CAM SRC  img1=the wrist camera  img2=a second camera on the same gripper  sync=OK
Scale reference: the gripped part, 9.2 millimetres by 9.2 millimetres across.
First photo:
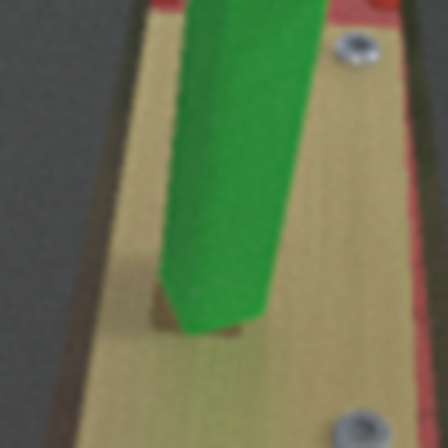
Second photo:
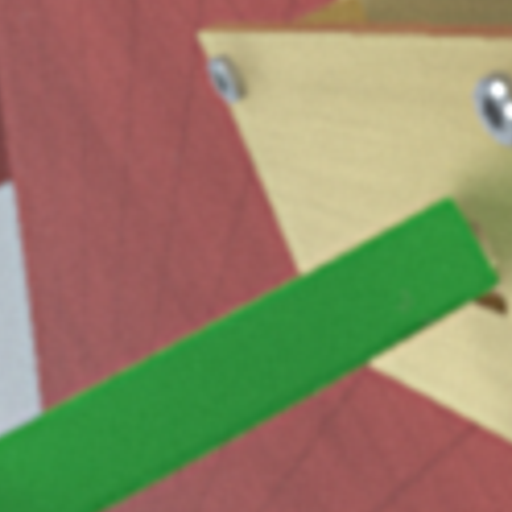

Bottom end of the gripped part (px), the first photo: [211, 292]
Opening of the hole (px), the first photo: [198, 300]
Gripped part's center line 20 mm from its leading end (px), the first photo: [228, 179]
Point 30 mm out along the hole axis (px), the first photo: [211, 92]
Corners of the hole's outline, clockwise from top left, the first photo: [157, 263], [246, 270], [241, 338], [148, 330]
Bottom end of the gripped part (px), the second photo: [455, 252]
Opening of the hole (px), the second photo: [469, 262]
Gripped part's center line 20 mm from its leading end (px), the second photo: [283, 349]
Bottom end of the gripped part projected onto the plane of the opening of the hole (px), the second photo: [461, 249]
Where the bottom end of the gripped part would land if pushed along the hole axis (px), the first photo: [211, 296]

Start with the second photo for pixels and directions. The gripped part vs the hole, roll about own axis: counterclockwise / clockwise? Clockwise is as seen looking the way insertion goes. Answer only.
Counterclockwise

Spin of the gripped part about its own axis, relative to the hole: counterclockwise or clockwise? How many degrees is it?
26 deg counterclockwise

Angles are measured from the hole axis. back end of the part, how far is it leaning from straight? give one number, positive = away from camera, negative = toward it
-7°

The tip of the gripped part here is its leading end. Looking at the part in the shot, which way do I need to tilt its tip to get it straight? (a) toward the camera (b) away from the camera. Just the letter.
a

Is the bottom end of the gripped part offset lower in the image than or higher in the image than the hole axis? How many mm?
1 mm higher

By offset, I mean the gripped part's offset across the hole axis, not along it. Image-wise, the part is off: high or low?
High
